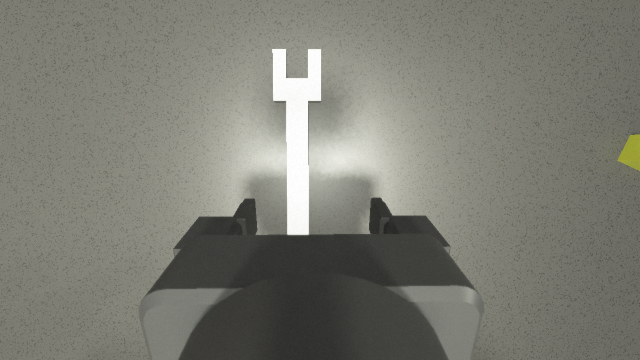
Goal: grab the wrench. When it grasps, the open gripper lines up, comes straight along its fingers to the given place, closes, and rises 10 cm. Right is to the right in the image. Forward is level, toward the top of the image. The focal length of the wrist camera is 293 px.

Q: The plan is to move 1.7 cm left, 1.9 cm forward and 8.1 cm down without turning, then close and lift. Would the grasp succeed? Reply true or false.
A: false

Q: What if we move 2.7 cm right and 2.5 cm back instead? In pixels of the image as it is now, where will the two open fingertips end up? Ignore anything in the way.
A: [304, 256] and [415, 254]

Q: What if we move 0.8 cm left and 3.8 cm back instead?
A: [243, 277] and [354, 276]

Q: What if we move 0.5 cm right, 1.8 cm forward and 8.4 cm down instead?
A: [281, 174] and [357, 174]

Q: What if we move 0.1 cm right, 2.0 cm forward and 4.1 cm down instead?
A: [268, 175] and [360, 175]

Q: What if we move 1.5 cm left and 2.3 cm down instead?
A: [240, 207] and [340, 207]

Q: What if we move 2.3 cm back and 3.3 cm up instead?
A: [244, 276] and [382, 275]

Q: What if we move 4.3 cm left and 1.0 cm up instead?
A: [173, 218] and [295, 218]

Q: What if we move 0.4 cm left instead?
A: [249, 214] and [362, 214]
